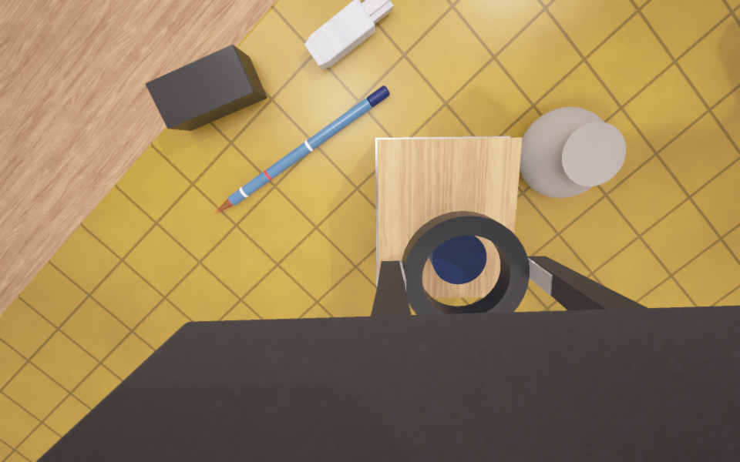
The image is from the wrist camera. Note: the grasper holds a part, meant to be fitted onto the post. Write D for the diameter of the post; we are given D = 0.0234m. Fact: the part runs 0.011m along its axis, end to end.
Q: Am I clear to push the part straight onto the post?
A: Yes. It's lined up and straight, so slide it straight on.
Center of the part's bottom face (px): x=459, y=268
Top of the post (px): x=459, y=258
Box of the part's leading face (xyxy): [401, 211, 518, 321]
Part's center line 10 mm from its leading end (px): x=465, y=277
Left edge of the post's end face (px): x=432, y=258
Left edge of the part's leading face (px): x=401, y=268
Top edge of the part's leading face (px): x=463, y=210
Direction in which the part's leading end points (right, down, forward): [0.01, -0.23, 0.97]
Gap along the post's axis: 8.4 mm
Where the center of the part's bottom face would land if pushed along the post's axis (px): x=455, y=262
